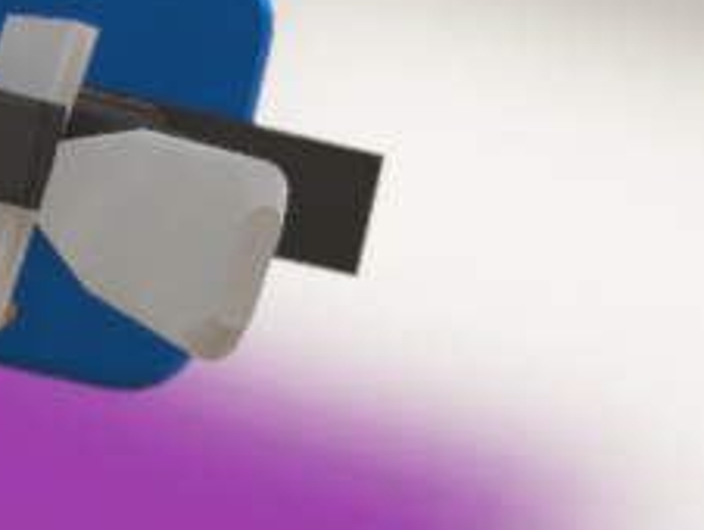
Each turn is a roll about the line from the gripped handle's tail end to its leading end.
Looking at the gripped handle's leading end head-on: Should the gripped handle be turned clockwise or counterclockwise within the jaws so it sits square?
Counterclockwise
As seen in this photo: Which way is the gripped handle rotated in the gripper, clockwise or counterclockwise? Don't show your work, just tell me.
Clockwise
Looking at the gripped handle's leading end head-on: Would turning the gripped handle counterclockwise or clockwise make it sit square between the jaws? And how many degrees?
Counterclockwise, 5 degrees
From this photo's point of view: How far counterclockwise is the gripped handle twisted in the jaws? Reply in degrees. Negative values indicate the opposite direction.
-5
